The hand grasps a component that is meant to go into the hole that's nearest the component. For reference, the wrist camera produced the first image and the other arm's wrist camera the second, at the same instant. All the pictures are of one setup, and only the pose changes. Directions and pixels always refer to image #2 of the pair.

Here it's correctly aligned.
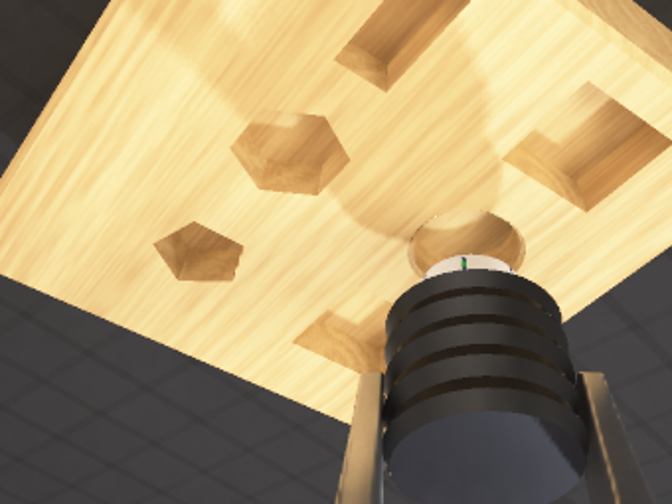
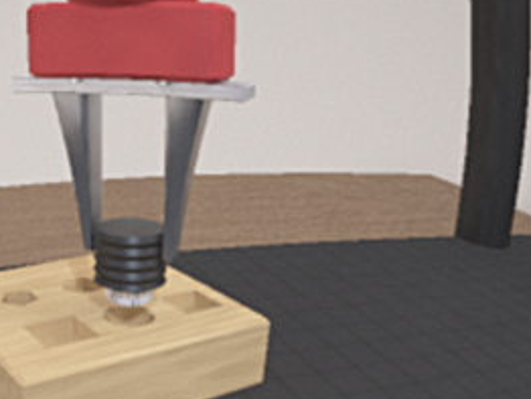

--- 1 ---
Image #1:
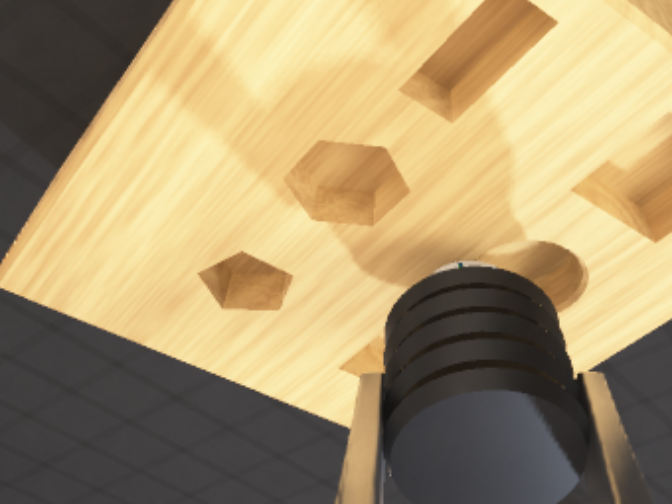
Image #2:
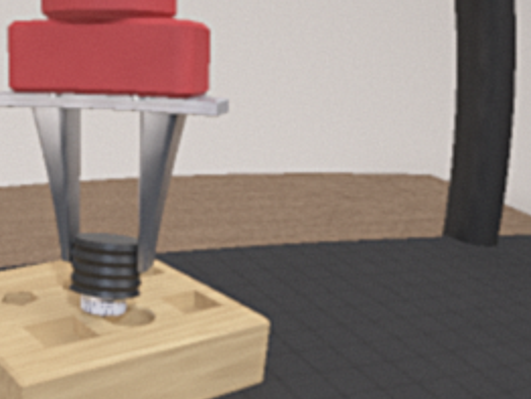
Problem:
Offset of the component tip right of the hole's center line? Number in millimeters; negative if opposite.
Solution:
-11.4
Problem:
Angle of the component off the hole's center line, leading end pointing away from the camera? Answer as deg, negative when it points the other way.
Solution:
-9
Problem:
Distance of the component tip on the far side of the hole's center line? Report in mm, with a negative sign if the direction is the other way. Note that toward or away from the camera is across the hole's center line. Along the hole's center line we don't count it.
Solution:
1.5
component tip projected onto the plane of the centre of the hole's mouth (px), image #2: [103, 313]
